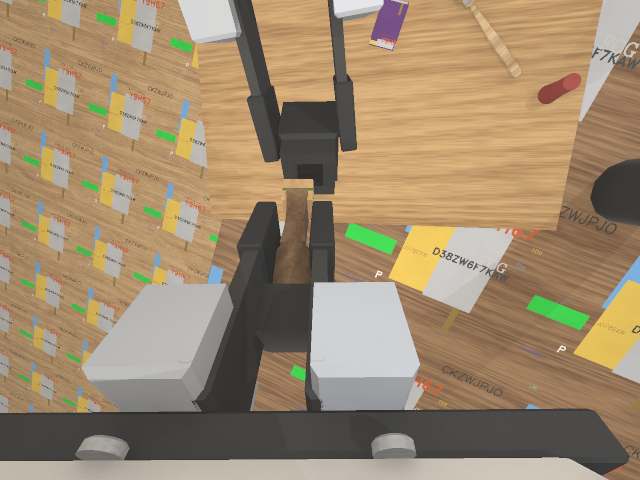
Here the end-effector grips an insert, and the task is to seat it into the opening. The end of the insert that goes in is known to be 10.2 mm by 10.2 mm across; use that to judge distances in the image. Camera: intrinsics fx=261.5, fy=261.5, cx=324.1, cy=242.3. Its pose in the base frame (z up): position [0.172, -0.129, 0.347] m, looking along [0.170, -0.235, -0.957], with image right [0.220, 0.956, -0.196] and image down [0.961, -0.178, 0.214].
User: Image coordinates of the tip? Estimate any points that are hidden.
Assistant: (299, 189)

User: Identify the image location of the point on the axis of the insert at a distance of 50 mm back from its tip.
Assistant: (289, 325)

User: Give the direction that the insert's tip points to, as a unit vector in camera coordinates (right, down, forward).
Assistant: [-0.01, -0.81, 0.59]

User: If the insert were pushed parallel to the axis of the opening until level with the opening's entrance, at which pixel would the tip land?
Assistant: (300, 173)

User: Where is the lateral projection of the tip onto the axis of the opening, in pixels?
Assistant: (308, 191)

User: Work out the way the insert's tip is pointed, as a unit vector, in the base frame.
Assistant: [-0.68, 0.00, -0.73]

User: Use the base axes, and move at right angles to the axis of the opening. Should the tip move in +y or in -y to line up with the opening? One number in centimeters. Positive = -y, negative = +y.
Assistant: -0.27

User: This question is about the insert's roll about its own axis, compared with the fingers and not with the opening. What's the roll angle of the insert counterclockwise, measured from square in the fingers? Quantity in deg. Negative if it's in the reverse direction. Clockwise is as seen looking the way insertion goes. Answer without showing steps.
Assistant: -1

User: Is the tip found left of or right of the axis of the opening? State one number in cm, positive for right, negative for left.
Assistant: -0.33

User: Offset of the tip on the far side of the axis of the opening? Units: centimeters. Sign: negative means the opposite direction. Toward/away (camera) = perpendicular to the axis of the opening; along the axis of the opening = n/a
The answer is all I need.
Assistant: -0.08

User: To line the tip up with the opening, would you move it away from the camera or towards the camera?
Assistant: Away

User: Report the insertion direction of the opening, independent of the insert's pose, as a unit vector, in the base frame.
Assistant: [-0.68, 0.00, -0.73]

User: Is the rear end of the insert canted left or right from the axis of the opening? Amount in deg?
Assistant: 0°

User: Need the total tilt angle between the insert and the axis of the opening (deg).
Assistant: 0°
